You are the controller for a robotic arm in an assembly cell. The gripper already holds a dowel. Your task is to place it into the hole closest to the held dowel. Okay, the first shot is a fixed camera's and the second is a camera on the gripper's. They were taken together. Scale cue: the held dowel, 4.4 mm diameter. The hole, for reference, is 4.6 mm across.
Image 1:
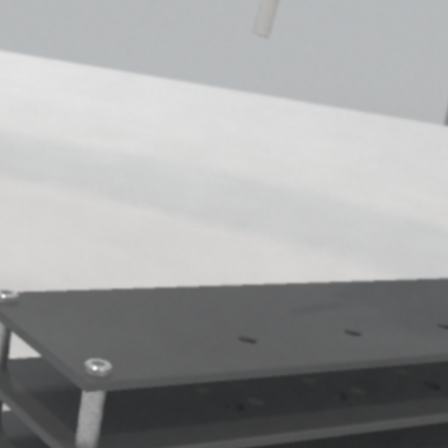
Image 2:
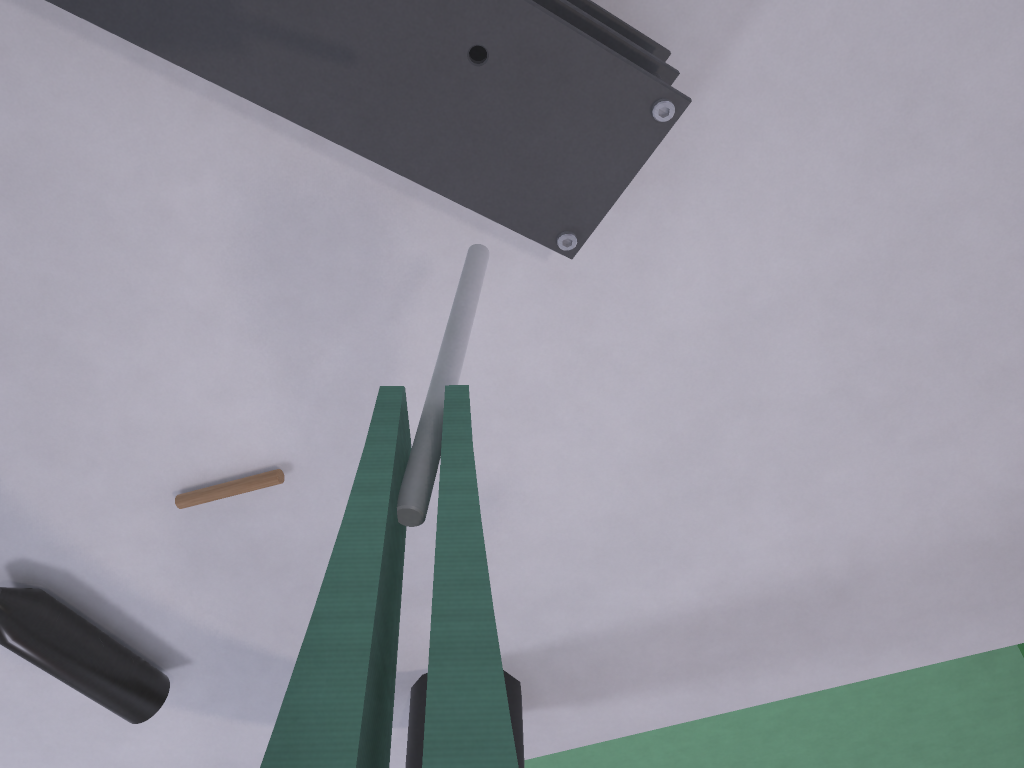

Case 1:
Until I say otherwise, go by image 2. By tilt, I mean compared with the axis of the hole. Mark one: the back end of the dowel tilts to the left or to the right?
left

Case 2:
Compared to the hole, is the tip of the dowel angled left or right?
Right.

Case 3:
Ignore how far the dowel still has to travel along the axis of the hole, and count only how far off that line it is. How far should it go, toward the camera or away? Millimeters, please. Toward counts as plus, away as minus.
+11 mm

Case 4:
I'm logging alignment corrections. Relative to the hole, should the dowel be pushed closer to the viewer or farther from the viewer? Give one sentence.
It should be pushed closer to the viewer.

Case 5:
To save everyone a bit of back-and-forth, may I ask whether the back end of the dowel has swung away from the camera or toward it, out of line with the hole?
Toward

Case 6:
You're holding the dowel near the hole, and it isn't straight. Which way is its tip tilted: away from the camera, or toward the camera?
away
